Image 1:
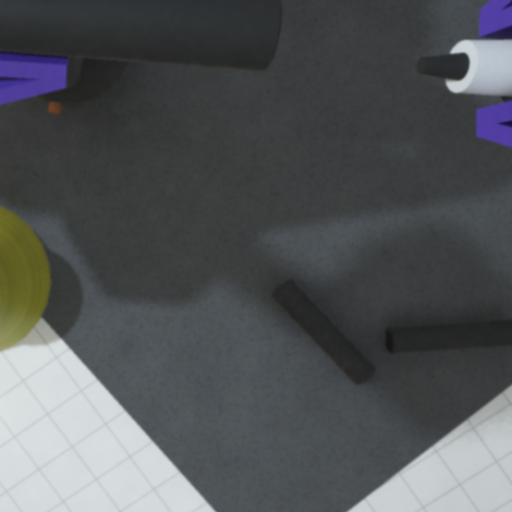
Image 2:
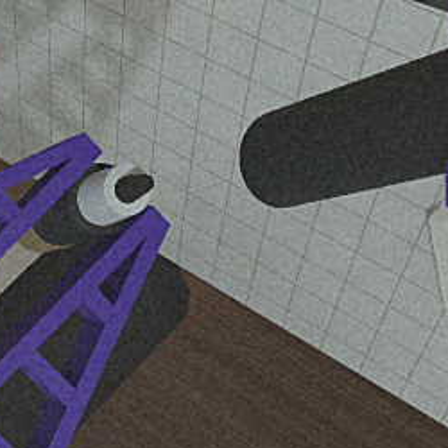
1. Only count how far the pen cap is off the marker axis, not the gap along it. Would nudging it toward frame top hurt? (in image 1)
Yes

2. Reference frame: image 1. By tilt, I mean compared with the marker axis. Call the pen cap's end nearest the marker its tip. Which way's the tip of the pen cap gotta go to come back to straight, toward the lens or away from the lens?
Away

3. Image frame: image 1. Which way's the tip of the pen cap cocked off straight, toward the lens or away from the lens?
Toward

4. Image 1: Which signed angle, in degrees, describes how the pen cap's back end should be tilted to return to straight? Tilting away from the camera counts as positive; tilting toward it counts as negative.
-5°

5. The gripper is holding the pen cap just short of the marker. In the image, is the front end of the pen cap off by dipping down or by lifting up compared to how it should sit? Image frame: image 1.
down

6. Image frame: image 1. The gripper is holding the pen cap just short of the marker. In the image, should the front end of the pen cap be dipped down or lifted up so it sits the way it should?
up

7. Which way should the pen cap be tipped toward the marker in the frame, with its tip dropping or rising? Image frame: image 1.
rising

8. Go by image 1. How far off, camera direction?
6.6 mm too far from the camera.

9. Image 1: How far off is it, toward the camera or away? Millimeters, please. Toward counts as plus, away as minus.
-6.6 mm
